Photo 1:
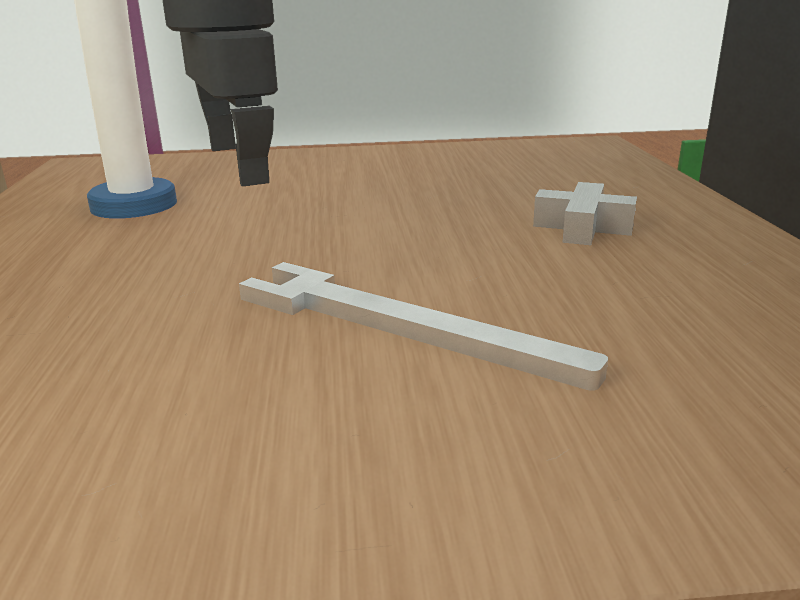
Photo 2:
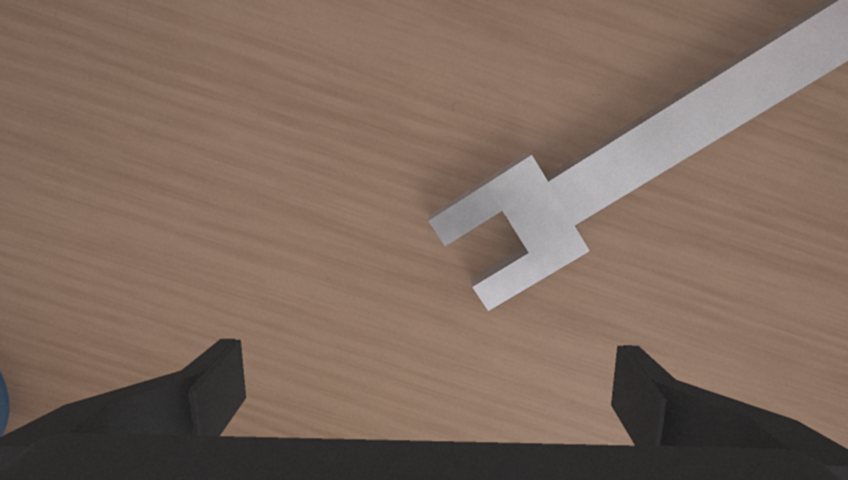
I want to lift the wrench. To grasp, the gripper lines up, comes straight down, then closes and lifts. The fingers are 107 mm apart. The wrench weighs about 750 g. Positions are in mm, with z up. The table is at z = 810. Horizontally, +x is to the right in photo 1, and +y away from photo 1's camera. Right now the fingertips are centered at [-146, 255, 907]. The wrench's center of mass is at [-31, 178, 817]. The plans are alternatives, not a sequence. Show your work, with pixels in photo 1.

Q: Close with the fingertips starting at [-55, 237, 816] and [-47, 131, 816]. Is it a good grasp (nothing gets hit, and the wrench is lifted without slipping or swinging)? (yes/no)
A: Open fingertips: [363, 284] and [368, 351]
Their height above the table: 6 mm
Way in: clear.
The fingers overlap it by 8 mm from their tips.
Width at the pads: 41 mm
Once gripped, the pads press on it about 25° from head-on.
Weight: about 750 g
Center of mass: [393, 316], 25 mm horizontally from the middle of where it's gripped
That's more twist than the pads can resist.
Answer: no

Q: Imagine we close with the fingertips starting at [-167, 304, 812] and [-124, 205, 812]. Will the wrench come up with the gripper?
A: Open fingertips: [238, 259] and [267, 307]
Their height above the table: 2 mm
Way in: a finger hits the wrench at [278, 292].
Answer: No

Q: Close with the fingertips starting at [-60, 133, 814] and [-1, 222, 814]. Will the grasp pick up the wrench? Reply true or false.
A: Open fingertips: [347, 351] and [433, 292]
Their height above the table: 4 mm
Way in: clear.
The fingers overlap it by 9 mm from their tips.
Width at the pads: 22 mm
Once gripped, the pads press on it head-on.
Weight: about 750 g
Center of mass: [393, 316], 1 mm horizontally from the middle of where it's gripped
The pads can hold that.
Answer: true
